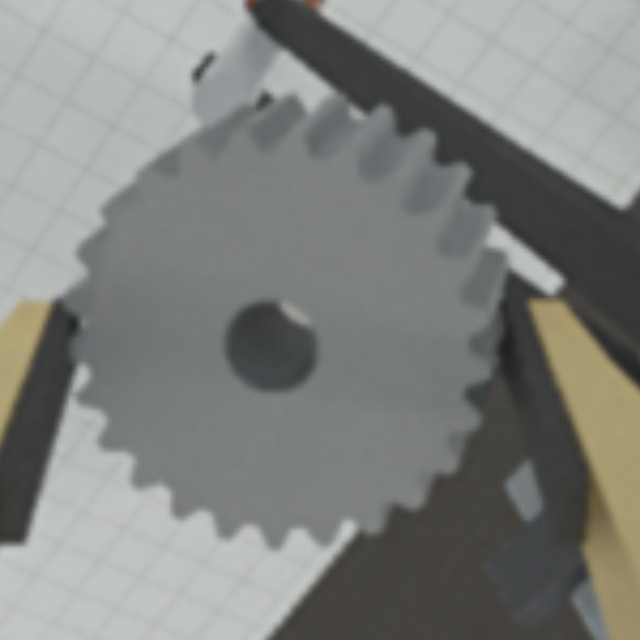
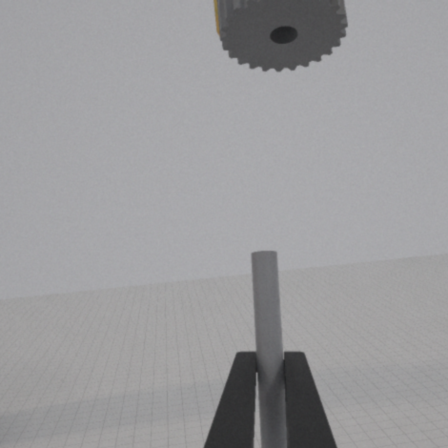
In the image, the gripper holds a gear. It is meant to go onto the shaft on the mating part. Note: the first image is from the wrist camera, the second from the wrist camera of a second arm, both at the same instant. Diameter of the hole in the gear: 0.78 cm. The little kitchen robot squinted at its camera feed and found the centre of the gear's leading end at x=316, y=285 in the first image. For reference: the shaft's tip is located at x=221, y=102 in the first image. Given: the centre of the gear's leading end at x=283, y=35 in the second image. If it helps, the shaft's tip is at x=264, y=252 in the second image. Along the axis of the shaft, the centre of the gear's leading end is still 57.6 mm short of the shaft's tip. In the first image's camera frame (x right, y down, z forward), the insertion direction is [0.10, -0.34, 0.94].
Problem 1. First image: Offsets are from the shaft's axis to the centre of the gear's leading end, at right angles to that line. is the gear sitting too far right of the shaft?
yes
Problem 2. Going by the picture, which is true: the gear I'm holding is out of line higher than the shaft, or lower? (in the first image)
lower
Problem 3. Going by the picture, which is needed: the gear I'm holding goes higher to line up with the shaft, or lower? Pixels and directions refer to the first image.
higher
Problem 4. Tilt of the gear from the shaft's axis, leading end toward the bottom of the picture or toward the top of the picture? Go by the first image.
down
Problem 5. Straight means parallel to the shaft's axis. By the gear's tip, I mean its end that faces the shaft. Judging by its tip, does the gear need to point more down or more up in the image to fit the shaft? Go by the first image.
up
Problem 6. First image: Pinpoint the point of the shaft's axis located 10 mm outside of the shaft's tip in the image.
x=209, y=121
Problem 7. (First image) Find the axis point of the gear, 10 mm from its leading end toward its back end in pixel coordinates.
x=293, y=316
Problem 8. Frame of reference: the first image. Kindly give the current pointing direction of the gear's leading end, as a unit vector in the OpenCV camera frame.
[0.21, -0.28, 0.94]
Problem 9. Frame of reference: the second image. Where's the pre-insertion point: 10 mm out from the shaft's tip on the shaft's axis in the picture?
x=262, y=218
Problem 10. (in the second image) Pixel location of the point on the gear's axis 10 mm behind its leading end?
x=280, y=4
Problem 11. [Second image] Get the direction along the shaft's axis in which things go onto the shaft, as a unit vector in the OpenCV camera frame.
[0.06, 0.98, -0.19]
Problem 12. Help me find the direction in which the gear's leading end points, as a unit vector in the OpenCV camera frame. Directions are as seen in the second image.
[0.09, 0.95, -0.30]
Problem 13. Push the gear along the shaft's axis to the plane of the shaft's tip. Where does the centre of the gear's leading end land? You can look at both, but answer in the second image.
x=297, y=241
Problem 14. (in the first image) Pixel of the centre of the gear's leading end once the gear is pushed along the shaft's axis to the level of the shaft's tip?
x=356, y=132
